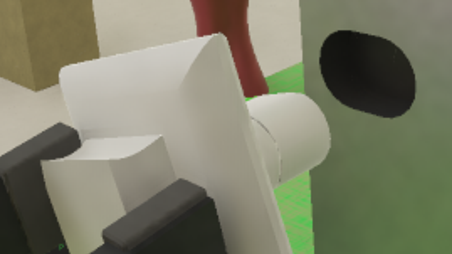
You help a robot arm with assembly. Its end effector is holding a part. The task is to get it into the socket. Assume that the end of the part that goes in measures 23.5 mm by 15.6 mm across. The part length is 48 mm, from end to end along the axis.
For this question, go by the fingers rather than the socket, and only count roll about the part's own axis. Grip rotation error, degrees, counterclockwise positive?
+18°

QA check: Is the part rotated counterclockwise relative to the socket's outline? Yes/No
Yes

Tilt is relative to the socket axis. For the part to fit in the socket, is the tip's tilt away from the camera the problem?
No

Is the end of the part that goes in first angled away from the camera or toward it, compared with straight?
toward

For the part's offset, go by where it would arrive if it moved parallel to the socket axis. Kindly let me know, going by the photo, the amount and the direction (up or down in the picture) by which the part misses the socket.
Down, 2.9 mm

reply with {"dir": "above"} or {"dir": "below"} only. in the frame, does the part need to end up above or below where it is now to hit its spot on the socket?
{"dir": "above"}

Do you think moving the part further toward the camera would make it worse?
No

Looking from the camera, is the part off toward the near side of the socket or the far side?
Far side

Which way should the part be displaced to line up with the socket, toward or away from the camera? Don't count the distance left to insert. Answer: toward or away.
toward
